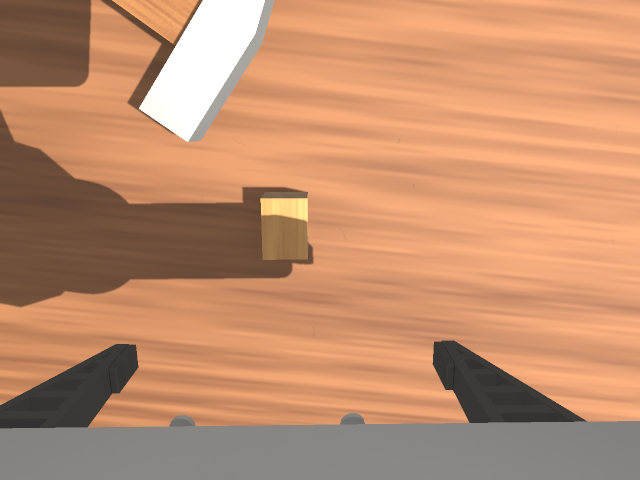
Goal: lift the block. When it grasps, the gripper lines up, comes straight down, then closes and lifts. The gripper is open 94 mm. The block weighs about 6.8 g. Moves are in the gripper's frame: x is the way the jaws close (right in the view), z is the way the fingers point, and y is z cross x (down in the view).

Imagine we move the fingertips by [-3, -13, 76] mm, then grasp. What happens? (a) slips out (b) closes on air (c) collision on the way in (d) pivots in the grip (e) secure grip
e

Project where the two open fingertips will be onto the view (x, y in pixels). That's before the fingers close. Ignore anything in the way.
[189, 252] and [389, 251]

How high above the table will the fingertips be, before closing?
10 mm

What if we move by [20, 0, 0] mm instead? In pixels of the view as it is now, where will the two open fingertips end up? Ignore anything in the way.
[200, 354] and [495, 351]

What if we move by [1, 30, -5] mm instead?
[144, 448] and [435, 445]

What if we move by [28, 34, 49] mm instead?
[250, 373] and [465, 371]

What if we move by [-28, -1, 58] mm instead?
[121, 290] and [336, 289]

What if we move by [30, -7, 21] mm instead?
[241, 309] and [502, 306]

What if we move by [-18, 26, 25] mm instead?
[120, 387] and [366, 384]

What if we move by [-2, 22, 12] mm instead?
[152, 397] and [417, 394]

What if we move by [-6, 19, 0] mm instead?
[125, 408] and [412, 405]
